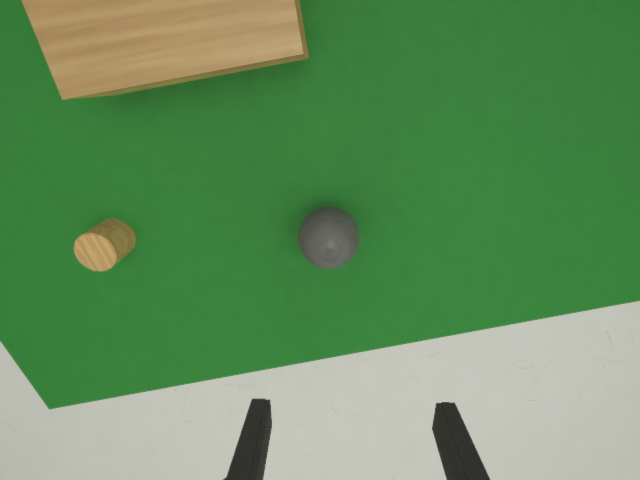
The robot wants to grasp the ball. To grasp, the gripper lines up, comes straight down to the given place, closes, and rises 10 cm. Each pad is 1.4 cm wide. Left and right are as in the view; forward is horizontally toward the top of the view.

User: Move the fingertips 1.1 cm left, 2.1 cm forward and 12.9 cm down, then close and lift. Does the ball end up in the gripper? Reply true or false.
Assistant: true
